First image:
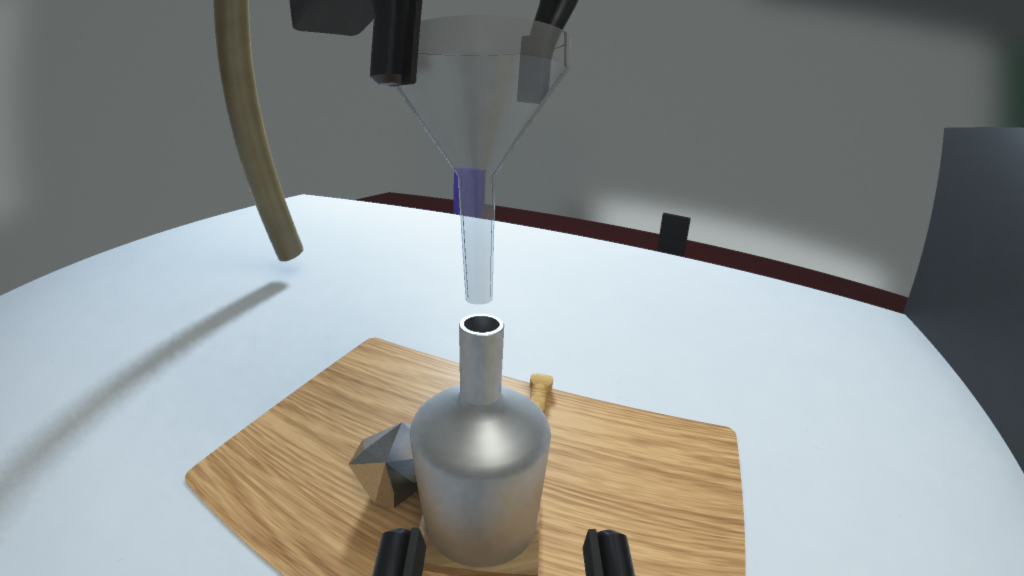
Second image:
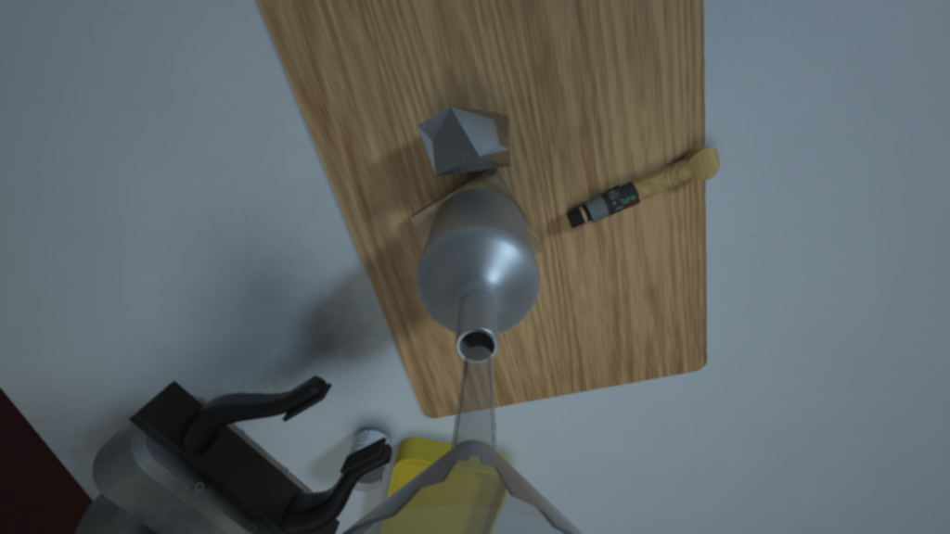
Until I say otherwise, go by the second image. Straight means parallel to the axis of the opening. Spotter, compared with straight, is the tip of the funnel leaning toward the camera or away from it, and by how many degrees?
Away from the camera, 1.9°
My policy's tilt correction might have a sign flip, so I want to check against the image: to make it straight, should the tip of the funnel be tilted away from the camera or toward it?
The tip should be tilted toward the camera.
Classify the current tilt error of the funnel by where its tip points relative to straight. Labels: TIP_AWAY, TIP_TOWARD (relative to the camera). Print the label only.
TIP_AWAY
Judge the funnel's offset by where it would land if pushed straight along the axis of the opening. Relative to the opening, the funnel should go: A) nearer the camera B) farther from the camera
B
